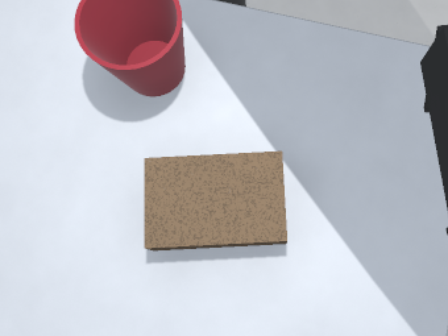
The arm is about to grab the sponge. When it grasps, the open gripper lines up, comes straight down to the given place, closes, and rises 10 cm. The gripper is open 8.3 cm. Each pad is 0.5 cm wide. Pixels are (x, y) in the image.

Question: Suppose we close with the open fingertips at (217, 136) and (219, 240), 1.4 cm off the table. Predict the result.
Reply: A finger hits the sponge on the way in.
